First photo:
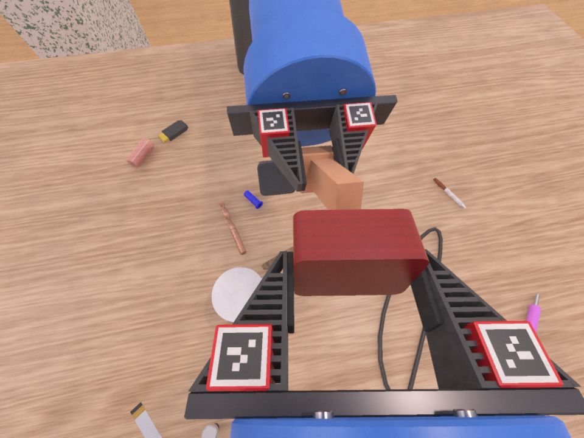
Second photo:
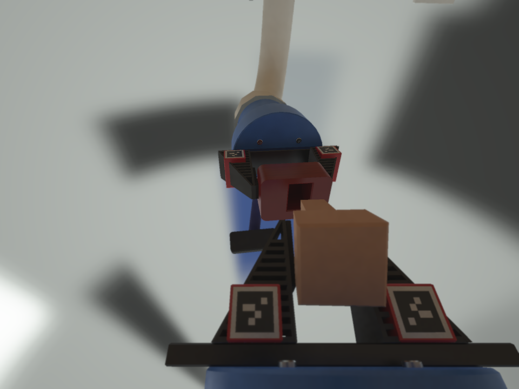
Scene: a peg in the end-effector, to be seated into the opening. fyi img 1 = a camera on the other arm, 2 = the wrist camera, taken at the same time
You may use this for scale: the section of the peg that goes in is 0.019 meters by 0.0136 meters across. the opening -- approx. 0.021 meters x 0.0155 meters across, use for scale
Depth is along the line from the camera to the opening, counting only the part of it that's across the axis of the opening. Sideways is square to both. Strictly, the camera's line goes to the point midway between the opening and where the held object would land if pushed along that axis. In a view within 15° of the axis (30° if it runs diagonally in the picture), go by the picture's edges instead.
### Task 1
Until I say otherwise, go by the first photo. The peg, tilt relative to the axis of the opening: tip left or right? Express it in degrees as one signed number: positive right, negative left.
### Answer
18
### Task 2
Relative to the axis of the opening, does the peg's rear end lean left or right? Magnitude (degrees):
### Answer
18 deg left
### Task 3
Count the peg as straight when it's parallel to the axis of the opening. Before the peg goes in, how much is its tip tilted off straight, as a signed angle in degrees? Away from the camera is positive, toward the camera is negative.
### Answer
-22°
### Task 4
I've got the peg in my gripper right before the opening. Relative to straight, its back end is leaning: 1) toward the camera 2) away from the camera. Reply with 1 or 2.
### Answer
2
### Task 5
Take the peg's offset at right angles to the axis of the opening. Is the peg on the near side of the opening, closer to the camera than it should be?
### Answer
No
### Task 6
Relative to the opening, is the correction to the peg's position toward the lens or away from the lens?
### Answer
Toward the lens
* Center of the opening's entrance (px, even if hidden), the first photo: (352, 235)
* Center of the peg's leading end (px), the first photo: (349, 200)
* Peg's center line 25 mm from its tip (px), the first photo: (332, 184)
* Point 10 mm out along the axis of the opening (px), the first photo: (348, 217)
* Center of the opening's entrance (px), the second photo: (299, 197)
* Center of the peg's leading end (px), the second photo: (312, 215)
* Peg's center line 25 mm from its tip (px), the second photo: (319, 226)
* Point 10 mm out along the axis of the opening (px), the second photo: (303, 206)
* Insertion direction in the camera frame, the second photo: [-0.12, -0.55, 0.83]
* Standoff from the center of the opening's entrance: 21.3 mm
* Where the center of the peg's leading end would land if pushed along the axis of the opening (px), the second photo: (302, 195)
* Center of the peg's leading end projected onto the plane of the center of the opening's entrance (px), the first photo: (355, 236)
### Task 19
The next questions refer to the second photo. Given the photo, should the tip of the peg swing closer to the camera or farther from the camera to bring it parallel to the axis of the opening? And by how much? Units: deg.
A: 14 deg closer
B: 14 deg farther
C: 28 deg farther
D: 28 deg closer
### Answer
D
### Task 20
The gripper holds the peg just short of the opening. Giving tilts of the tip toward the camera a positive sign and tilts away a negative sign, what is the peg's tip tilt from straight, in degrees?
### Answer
-28°
